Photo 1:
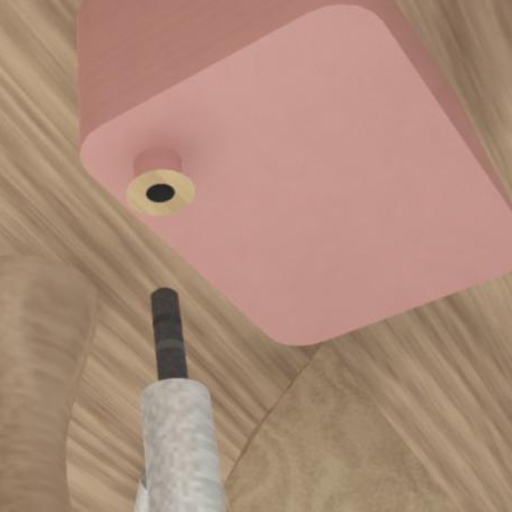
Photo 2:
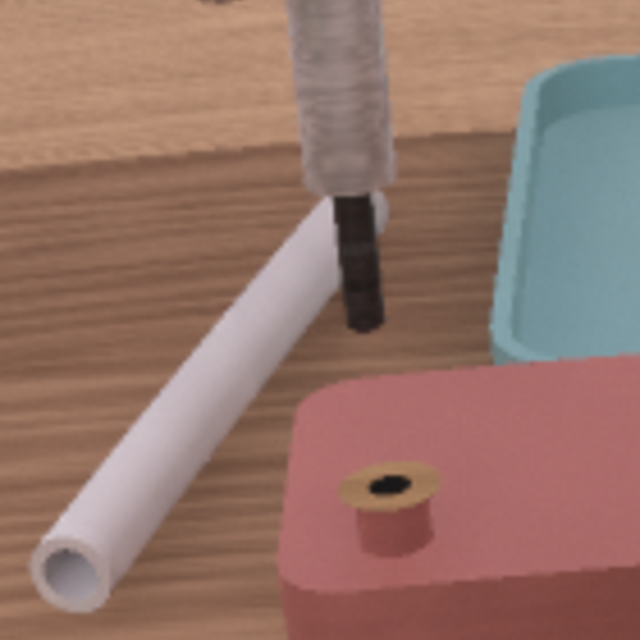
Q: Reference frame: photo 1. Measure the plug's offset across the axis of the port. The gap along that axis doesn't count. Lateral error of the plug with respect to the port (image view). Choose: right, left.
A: Left
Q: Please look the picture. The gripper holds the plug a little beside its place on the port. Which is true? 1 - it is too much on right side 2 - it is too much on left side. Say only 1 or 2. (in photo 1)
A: 2
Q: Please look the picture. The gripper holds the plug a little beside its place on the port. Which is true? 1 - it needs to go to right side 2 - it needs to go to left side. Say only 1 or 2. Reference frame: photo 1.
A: 1
